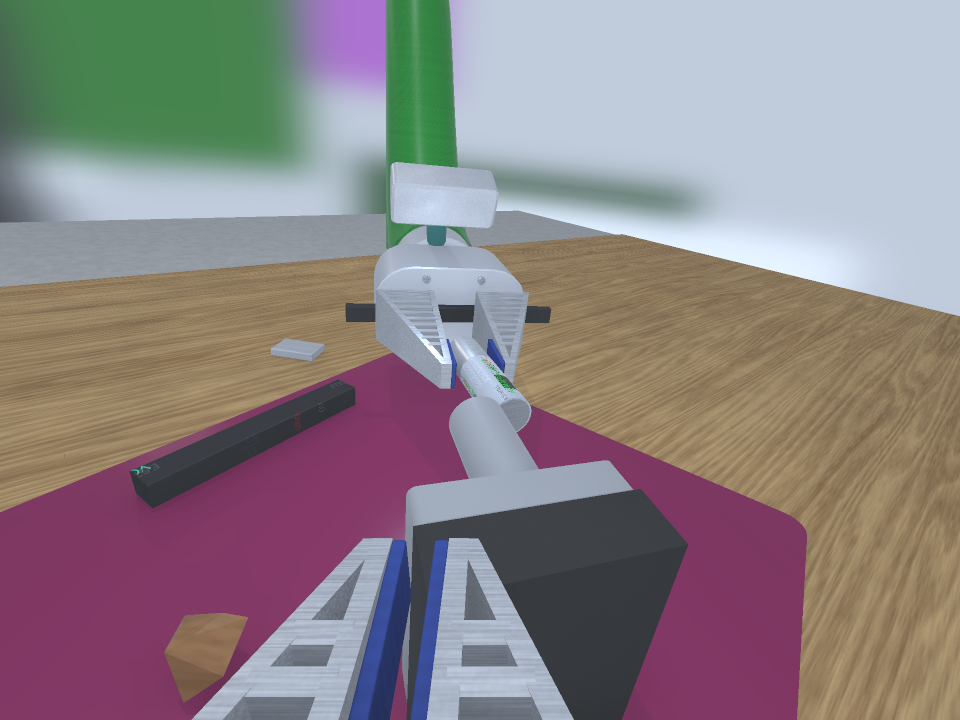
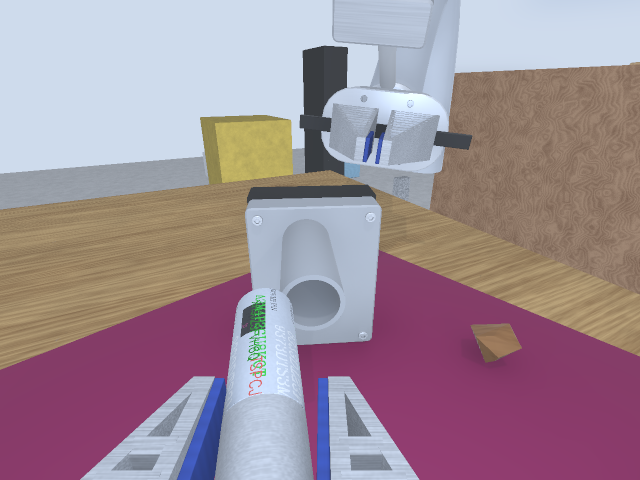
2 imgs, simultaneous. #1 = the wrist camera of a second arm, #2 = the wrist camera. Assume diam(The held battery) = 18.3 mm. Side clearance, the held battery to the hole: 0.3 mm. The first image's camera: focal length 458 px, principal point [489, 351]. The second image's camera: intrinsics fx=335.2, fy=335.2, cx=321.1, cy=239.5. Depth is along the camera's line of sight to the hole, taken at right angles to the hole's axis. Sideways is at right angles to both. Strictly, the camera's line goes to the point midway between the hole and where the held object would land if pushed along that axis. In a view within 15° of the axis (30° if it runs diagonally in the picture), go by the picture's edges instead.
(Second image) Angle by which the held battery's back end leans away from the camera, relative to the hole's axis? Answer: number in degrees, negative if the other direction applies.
0

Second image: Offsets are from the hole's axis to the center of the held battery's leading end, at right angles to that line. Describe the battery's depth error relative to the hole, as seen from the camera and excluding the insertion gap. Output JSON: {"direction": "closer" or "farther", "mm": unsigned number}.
{"direction": "farther", "mm": 2}

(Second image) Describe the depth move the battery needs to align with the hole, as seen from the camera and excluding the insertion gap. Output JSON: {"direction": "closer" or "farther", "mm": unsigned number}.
{"direction": "closer", "mm": 2}

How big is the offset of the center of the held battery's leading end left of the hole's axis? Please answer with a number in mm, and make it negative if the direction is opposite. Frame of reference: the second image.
16

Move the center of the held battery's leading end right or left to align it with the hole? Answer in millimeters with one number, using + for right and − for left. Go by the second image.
16

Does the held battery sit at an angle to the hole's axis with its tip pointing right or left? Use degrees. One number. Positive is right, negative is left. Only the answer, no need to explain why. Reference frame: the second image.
-4

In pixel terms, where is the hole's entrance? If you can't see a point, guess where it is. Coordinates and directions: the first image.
[476, 420]

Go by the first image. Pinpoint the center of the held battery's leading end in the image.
[511, 416]

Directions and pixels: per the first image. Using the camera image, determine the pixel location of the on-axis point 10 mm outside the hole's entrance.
[469, 407]

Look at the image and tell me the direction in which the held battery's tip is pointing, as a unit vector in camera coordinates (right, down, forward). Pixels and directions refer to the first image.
[0.37, 0.42, -0.83]

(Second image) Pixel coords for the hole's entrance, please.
[312, 303]

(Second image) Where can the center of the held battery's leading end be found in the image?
[264, 311]

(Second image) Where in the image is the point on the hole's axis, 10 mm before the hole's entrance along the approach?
[314, 322]

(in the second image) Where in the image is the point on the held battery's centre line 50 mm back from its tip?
[264, 465]

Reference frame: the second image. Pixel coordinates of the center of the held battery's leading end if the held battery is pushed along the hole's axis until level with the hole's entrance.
[265, 308]

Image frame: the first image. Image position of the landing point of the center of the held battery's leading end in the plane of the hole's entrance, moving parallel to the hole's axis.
[513, 418]

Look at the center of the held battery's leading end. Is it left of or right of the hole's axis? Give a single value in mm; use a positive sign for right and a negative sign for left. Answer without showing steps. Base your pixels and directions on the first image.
13

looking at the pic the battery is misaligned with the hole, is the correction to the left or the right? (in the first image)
to the left
